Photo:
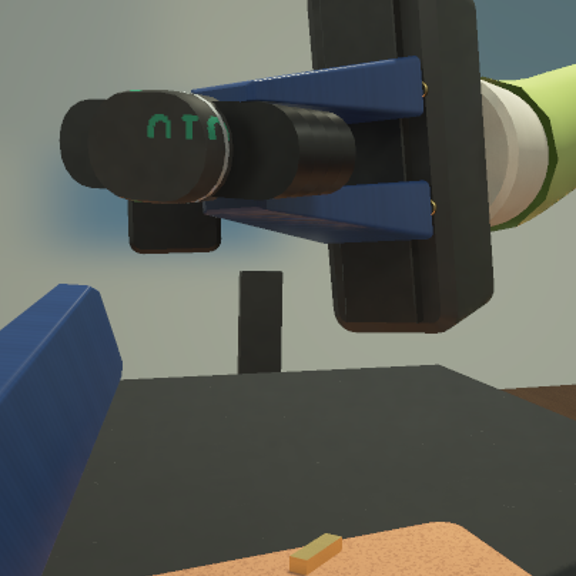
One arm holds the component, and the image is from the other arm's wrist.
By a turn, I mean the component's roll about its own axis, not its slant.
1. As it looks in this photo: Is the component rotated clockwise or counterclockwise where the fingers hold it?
clockwise
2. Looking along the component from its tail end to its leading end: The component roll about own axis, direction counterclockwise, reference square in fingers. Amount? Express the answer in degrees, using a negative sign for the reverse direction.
7
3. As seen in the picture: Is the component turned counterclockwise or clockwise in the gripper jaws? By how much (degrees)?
7° clockwise
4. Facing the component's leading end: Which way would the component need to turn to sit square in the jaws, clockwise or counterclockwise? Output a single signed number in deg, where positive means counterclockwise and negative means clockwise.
7
